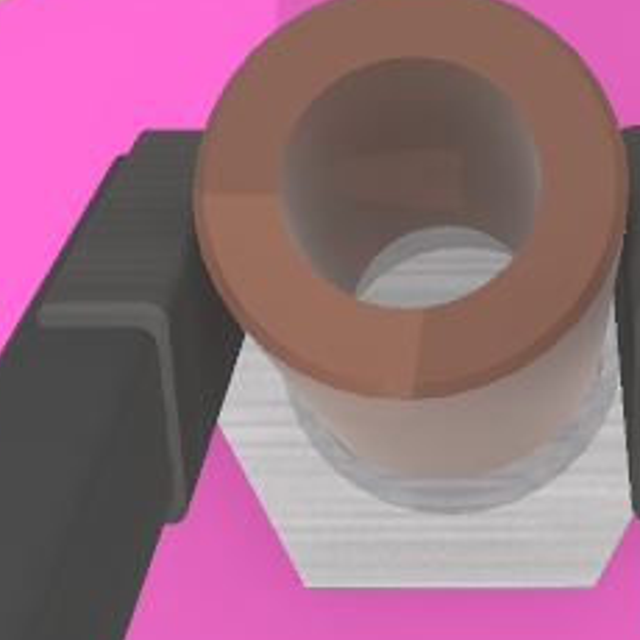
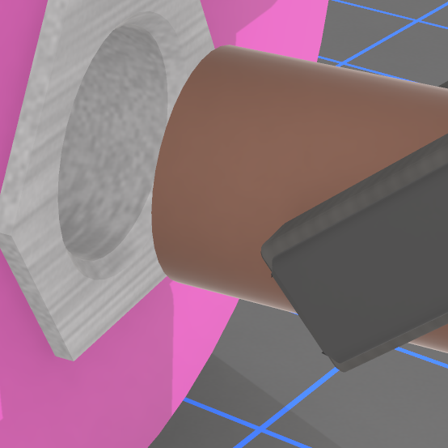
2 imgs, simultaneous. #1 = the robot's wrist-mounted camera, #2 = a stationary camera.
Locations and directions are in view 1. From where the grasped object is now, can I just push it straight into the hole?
Yes. It's lined up and straight, so slide it straight in.
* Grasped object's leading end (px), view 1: (445, 318)
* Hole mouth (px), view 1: (452, 340)
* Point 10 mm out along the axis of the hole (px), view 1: (446, 320)
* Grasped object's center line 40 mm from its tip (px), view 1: (416, 204)
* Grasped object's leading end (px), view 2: (207, 164)
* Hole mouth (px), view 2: (126, 146)
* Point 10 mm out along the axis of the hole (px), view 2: (196, 162)
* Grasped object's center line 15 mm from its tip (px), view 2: (318, 190)
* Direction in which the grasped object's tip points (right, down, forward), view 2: [-0.89, -0.22, 0.41]
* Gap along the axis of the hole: 11.6 mm
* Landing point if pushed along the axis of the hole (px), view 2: (126, 146)
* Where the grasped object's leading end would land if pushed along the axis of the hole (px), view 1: (452, 341)
